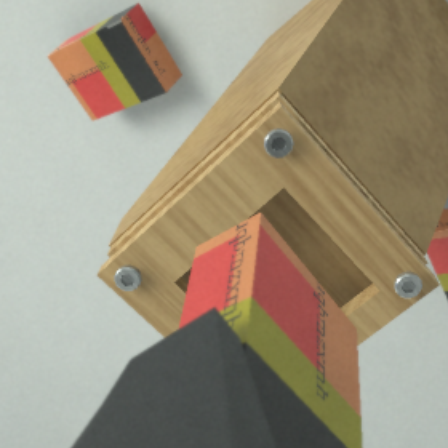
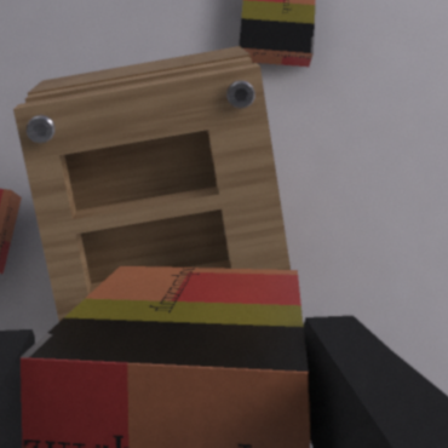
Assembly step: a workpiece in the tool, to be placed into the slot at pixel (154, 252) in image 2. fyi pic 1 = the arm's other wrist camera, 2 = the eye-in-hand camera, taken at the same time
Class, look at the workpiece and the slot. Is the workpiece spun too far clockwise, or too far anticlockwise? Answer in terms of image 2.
clockwise
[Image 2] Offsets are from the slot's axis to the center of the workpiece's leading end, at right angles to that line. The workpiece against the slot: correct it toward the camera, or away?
away
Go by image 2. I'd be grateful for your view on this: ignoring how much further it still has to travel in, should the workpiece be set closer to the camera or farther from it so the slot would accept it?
farther
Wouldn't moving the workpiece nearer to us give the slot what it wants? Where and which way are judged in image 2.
No
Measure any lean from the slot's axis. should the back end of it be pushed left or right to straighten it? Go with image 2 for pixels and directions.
right
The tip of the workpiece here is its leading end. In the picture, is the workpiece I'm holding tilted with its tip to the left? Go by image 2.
No
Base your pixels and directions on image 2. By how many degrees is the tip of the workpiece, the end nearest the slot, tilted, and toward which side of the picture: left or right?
10° to the right
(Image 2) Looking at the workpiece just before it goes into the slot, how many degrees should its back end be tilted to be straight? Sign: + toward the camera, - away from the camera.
-13°
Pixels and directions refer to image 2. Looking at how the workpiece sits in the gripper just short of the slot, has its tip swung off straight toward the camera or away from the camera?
Its tip has swung 13° away from the camera.
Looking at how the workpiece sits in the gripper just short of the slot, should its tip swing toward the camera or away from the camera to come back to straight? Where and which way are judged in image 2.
Its tip should swing 13° toward the camera.
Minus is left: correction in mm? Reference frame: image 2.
-10 mm
